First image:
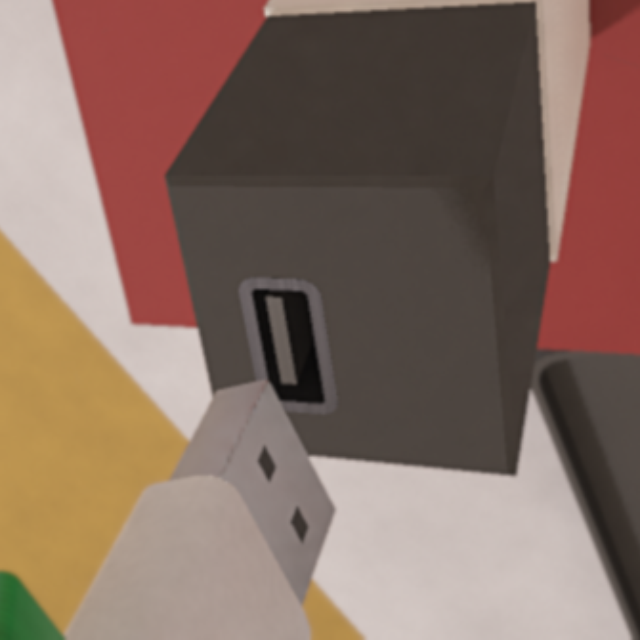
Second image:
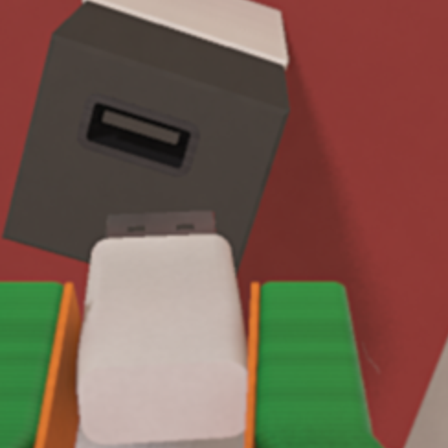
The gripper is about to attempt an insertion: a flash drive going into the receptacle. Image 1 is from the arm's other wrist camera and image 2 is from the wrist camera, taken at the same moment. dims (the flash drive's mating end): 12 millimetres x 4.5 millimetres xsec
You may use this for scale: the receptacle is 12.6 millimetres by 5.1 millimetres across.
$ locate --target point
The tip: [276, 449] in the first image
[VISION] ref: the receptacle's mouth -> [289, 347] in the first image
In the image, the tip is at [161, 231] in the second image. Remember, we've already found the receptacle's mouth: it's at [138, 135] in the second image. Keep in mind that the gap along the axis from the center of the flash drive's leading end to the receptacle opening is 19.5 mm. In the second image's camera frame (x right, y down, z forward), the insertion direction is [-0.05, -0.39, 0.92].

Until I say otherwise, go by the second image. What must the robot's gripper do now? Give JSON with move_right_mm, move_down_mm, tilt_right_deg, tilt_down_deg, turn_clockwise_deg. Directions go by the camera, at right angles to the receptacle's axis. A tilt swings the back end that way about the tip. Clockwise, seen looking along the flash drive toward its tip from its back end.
{"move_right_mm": -3.9, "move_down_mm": -6.5, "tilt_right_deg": -4, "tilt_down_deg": -1, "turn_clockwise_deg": 19}
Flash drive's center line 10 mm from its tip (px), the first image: [237, 540]
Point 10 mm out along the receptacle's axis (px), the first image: [259, 420]
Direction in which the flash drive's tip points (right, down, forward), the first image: [0.38, -0.44, 0.81]
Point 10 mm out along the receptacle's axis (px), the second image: [131, 154]
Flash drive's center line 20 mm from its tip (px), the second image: [163, 295]
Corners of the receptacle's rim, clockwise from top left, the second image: [94, 100], [192, 131], [181, 169], [84, 139]
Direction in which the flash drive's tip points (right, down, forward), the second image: [-0.12, -0.41, 0.90]
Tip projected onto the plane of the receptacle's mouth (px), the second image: [172, 185]
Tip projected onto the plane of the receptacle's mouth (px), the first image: [335, 296]

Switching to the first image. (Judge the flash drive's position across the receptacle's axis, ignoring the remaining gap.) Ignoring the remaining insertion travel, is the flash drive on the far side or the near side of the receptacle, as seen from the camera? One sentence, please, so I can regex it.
It is on the near side.

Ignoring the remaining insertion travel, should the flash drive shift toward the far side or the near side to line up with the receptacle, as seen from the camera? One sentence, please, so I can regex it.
It should shift toward the far side.

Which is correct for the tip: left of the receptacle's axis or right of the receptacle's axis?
Right
